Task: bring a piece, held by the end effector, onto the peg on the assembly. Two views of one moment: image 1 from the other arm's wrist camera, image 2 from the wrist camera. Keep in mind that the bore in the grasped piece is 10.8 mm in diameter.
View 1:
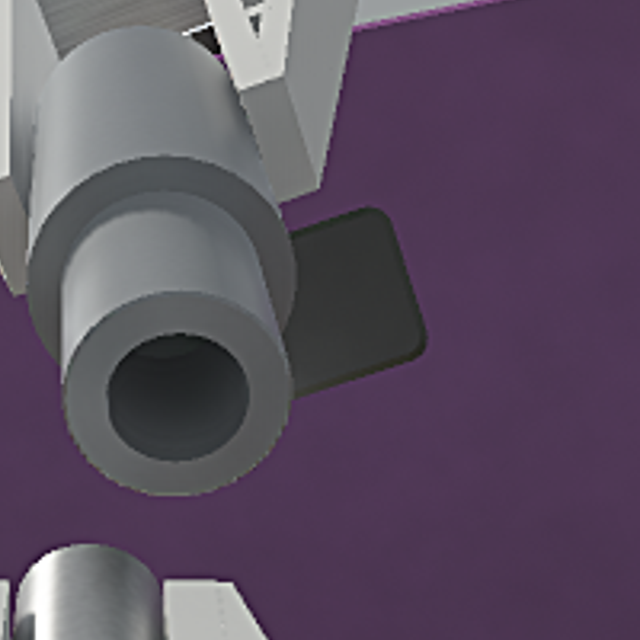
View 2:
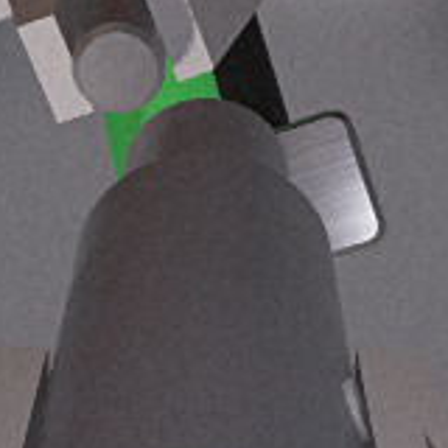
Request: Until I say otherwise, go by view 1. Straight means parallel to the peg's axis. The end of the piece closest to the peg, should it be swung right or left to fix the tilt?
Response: It should be swung left.
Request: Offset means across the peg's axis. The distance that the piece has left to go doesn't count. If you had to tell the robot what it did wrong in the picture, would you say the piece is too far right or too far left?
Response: I'd say it's too far right.
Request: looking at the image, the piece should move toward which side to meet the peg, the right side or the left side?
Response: the left side
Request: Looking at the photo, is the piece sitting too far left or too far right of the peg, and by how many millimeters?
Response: Too far right, 6.7 mm
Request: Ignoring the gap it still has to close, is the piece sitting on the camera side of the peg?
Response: Yes
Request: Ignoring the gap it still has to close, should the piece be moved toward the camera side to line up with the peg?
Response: No
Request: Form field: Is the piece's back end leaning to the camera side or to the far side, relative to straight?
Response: The back end leans 3° to the camera side.
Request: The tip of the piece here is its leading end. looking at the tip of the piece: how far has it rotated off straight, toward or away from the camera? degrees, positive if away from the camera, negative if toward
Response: +3°
